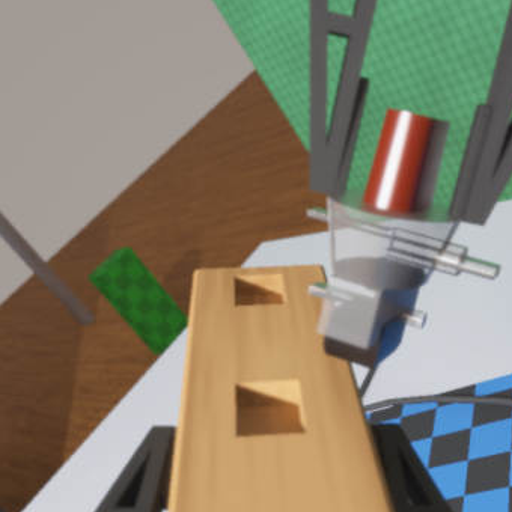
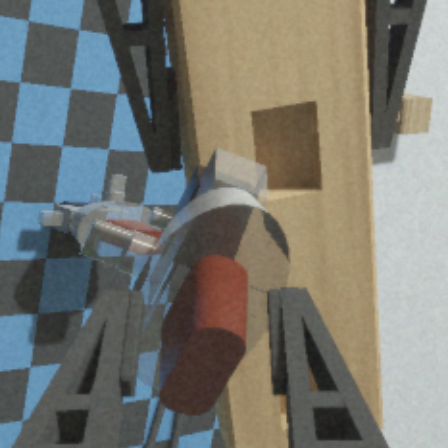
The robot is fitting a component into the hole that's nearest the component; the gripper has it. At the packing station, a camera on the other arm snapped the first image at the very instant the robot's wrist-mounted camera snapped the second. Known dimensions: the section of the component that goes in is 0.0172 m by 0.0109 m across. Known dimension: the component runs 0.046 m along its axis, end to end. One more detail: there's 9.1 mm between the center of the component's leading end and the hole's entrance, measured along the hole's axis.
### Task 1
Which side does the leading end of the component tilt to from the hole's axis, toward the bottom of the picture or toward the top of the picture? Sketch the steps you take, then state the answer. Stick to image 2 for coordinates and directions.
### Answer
Leading end at (206, 204)
30 mm back along its center line: (203, 304)
If it were straight, that would be at (243, 277)
The difference has a component of 26.0 px toward the bottom of the picture
At about 5.35 px/mm, that's 26.0 / 5.35 = 4.9 mm
Its rear end leans asin(4.9 / 30) = 9° that way, so its leading end points toward the top of the picture
Answer: up
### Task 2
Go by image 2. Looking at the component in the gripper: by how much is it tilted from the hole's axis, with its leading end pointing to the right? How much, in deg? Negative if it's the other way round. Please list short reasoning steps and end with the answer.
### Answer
Leading end at (206, 204)
30 mm back along its center line: (203, 304)
If it were straight, that would be at (243, 277)
The difference has a component of 38.4 px to the left
At about 6.03 px/mm, that's 38.4 / 6.03 = 6.4 mm
Its rear end leans asin(6.4 / 30) = 12° that way, so its leading end points to the right
Answer: +12
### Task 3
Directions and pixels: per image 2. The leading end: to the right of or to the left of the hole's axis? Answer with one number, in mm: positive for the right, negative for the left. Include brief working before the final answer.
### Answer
Leading end at (206, 204), hole at (287, 152)
Gap along the axis ≈ 9.1 mm
Pushed straight in, it lands at (197, 186)
Its miss has a component of 90.2 px to the left
Scale that way ≈ 4.91 px/mm
Offset = 90.2 / 4.91 = 18.4 mm
Answer: -18.4
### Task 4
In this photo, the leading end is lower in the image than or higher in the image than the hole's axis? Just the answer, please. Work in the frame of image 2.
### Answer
lower
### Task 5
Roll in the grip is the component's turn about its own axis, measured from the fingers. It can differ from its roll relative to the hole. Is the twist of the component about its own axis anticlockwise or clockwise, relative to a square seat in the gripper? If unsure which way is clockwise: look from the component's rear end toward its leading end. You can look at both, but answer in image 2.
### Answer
clockwise
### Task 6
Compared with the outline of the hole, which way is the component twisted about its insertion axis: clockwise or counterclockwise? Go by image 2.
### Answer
It's twisted clockwise.
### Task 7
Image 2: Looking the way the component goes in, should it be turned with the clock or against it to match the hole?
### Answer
Against it
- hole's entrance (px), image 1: (269, 406)
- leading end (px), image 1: (361, 352)
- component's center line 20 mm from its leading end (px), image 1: (385, 255)
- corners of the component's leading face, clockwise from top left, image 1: (325, 353), (351, 337), (395, 351), (372, 369)
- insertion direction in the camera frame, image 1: [0.01, 0.88, 0.47]
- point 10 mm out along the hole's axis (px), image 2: (301, 170)
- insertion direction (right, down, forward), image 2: [-0.23, -0.39, 0.89]
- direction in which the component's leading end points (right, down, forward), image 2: [-0.02, -0.55, 0.84]
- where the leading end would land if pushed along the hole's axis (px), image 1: (360, 391)
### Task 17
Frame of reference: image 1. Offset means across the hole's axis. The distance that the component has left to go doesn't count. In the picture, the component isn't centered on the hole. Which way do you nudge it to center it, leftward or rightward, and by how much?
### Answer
Leftward, 18.4 mm
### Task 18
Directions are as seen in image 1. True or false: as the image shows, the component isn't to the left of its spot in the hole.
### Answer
True
